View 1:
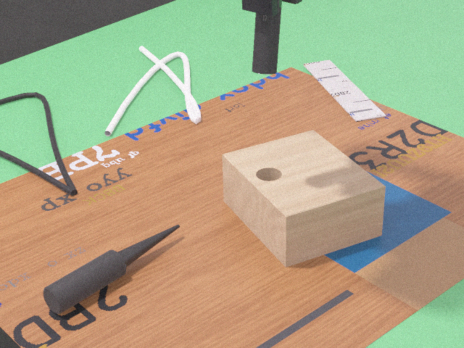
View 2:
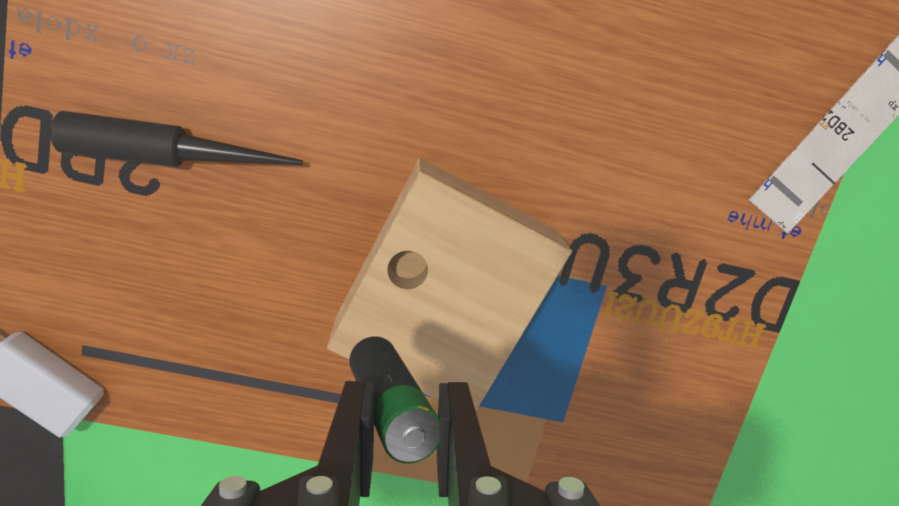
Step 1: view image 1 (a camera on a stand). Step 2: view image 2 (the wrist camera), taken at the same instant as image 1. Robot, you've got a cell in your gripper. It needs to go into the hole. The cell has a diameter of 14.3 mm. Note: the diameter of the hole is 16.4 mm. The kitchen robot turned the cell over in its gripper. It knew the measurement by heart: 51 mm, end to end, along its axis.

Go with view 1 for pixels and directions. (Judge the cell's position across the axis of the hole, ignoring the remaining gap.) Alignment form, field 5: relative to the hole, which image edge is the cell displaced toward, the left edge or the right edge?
Left edge
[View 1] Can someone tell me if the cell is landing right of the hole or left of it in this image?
It's landing left of it.
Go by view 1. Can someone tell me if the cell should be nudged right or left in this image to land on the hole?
It should be nudged right.
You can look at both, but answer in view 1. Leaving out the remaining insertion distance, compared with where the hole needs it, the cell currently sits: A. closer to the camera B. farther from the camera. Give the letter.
A
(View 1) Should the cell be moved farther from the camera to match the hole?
Yes
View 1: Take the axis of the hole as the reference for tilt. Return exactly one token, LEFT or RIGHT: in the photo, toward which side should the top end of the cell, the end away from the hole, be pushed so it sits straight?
LEFT
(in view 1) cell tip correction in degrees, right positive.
4.3
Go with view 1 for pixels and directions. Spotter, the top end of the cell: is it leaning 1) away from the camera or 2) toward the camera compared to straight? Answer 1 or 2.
1
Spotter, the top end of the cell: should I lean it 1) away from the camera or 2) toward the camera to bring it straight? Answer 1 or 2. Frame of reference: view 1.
2
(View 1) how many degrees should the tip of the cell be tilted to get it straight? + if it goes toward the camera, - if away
-13.9°
